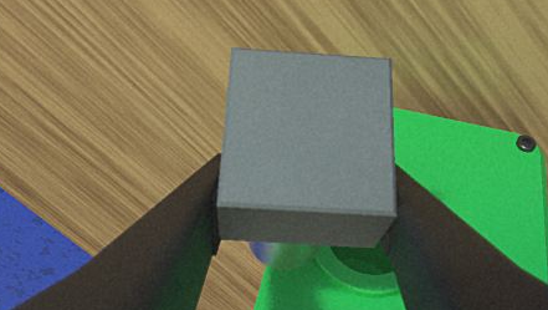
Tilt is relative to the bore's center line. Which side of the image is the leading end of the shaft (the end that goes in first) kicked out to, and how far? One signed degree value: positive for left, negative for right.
4°

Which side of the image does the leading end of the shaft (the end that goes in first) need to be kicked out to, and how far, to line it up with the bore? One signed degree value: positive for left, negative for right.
-4°

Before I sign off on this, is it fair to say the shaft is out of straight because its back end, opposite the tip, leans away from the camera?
No

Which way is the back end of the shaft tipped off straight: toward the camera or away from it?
The back end is tipped toward the camera.

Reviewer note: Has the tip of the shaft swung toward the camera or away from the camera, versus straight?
The tip has swung 20° away from the camera.

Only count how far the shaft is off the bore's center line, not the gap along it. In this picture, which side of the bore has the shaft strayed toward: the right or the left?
It has strayed toward the left.

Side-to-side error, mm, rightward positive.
-18 mm

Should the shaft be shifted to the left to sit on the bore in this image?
No

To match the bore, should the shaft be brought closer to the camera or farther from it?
Farther
